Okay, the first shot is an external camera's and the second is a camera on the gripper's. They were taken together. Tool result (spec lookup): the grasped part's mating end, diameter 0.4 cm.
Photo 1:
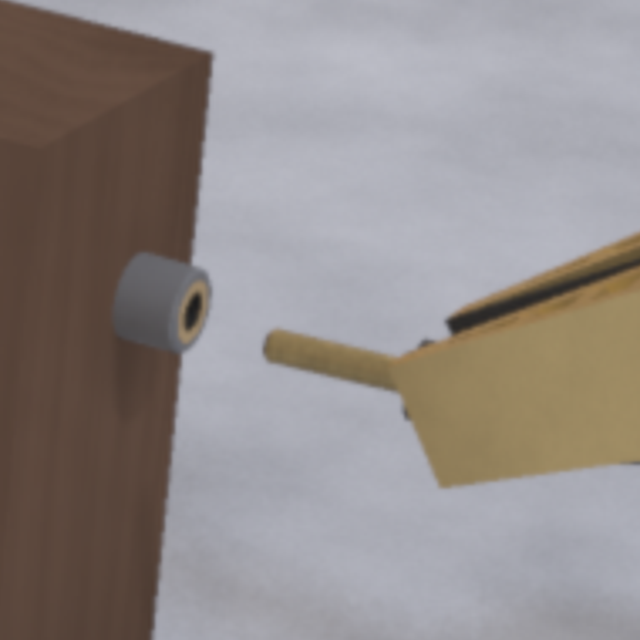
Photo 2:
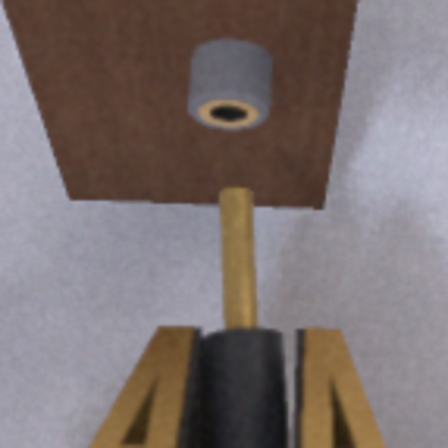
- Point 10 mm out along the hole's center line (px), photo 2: [223, 189]
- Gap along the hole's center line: 9.1 mm
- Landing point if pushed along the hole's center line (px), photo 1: [196, 324]
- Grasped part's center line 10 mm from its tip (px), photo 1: [350, 363]
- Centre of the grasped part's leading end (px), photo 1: [267, 344]
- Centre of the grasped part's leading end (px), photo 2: [235, 189]
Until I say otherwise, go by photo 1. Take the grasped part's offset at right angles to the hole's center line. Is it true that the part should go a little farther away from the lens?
No
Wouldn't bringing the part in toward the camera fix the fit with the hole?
Yes
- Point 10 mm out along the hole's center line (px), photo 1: [271, 334]
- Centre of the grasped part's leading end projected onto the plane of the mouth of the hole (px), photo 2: [239, 120]
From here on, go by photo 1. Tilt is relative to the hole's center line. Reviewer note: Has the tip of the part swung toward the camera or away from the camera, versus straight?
The tip has swung 5° toward the camera.
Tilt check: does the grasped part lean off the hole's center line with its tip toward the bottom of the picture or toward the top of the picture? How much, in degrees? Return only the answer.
Down, 2°
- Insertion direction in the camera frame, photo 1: [-0.87, -0.26, 0.42]
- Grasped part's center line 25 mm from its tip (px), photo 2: [244, 403]
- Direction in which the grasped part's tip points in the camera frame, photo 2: [-0.08, -0.85, 0.52]
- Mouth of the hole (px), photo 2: [228, 113]
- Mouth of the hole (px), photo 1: [192, 311]
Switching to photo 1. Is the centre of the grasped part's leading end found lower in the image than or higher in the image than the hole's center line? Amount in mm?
Lower, 1.2 mm
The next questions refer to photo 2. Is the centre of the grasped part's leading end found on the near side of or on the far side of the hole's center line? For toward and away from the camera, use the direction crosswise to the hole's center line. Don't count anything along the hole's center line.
Far side
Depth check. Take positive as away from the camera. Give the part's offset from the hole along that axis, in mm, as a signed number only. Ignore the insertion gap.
+1.9
